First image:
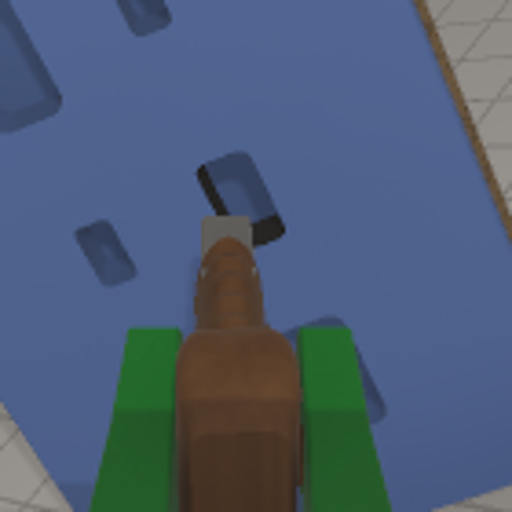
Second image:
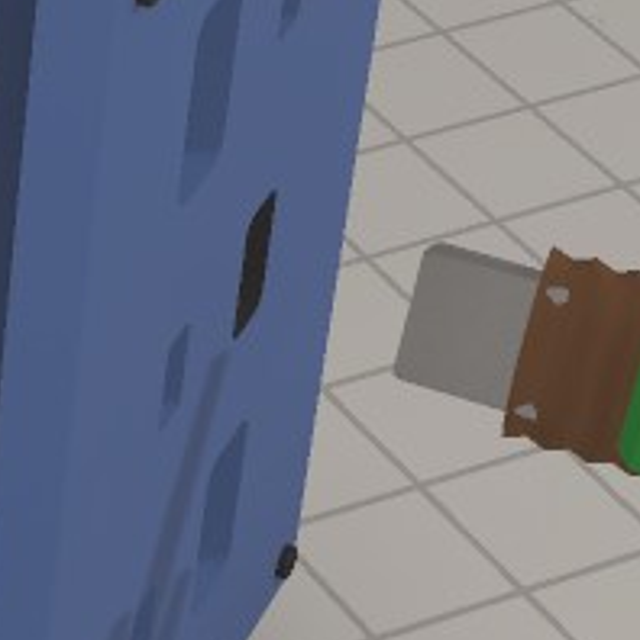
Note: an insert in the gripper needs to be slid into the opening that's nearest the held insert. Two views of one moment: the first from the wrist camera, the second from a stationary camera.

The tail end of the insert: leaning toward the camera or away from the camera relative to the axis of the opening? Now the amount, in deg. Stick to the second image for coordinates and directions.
away, 2°

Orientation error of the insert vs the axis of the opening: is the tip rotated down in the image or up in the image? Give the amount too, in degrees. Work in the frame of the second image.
down, 2°

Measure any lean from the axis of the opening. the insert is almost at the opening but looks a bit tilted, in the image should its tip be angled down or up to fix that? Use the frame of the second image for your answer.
its tip should be angled up.

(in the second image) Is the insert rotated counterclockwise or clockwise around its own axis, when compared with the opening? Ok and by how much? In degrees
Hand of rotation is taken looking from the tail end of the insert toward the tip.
clockwise, 24°

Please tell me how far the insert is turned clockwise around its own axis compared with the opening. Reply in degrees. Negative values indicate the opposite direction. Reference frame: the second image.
24

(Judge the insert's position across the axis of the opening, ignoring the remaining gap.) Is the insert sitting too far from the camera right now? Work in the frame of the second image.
No

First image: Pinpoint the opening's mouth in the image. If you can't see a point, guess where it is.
(241, 202)

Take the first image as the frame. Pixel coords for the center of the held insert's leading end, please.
(225, 259)

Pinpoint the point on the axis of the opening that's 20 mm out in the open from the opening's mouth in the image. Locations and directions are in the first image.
(241, 278)

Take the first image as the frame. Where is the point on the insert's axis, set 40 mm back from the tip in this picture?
(237, 458)

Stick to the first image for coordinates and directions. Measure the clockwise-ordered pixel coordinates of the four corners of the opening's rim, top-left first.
(191, 168), (246, 147), (289, 235), (236, 255)

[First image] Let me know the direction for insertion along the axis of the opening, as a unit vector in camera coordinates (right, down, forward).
[0.01, -0.46, 0.89]

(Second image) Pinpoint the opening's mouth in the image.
(254, 264)

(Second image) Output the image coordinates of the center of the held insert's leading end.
(414, 308)

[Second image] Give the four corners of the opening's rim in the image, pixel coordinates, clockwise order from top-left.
(278, 182), (260, 304), (231, 346), (248, 223)

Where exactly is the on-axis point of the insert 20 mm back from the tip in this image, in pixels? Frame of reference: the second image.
(611, 366)

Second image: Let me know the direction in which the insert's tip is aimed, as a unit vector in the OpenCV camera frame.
[-0.89, -0.26, 0.38]

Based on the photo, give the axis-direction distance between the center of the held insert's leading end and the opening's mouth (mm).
17.3 mm

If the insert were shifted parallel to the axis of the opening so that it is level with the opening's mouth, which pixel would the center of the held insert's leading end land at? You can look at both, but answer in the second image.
(251, 256)

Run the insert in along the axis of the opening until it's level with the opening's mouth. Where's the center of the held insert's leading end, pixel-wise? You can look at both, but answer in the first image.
(226, 194)
